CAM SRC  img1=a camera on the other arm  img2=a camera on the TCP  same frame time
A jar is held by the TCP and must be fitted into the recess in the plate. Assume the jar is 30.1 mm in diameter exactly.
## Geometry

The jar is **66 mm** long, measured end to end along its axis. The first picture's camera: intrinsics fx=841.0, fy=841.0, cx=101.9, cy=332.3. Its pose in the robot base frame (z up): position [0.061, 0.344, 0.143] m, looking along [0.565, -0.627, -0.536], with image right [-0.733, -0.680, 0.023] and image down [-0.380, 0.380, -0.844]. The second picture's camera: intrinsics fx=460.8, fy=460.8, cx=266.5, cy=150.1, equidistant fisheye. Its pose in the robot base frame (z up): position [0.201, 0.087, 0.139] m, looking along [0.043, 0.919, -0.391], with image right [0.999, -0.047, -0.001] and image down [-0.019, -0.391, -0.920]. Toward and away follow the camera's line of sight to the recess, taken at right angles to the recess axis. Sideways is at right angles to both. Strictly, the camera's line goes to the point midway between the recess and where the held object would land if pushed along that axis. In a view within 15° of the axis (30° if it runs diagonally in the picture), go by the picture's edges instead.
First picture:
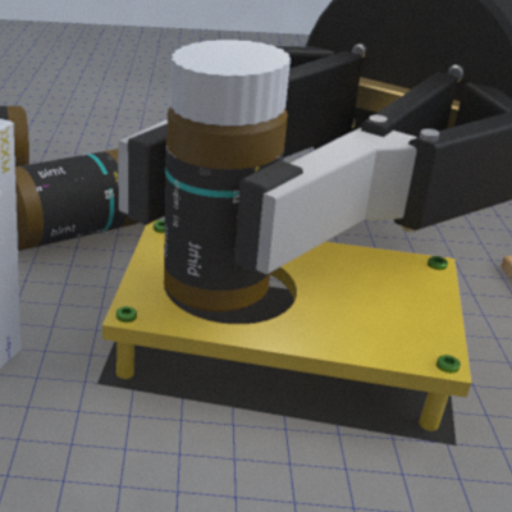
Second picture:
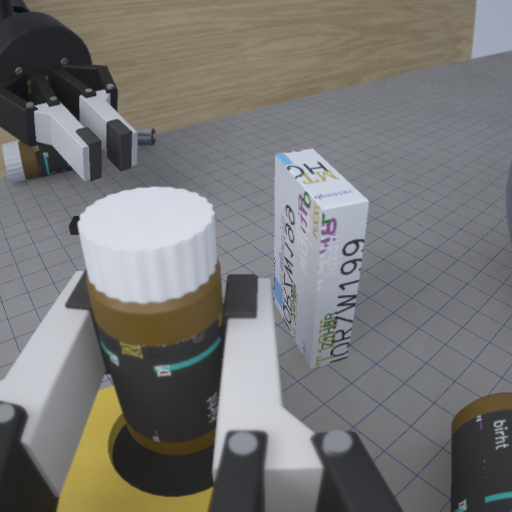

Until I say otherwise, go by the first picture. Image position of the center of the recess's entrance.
[229, 285]

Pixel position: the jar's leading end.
[215, 286]

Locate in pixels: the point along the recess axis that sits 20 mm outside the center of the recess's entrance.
[236, 225]

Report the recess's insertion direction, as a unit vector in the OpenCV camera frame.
[0.00, 0.80, 0.60]

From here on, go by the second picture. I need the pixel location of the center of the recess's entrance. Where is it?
[175, 438]

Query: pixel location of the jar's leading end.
[178, 416]

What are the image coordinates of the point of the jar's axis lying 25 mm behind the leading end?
[167, 357]

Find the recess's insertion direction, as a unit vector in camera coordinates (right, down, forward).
[0.04, 0.95, 0.32]

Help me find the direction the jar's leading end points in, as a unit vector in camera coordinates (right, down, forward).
[0.00, 0.94, 0.33]

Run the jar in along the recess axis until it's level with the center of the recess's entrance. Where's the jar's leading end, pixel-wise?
[179, 421]

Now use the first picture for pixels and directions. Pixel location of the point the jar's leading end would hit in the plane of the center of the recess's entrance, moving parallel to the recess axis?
[214, 293]

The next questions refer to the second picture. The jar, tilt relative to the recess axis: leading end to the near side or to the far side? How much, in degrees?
1 degree to the far side

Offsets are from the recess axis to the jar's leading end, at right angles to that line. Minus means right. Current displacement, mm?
-2.6 mm

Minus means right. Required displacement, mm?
2.6 mm

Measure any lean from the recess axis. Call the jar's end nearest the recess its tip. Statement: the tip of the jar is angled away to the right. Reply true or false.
false

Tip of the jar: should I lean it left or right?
Right.

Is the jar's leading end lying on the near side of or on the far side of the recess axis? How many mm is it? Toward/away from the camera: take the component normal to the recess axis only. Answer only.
6.0 mm to the far side

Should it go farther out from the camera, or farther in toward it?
Farther in toward the camera, 6.0 mm.

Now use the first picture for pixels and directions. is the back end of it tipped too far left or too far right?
left

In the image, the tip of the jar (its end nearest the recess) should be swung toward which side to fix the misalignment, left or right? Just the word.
left
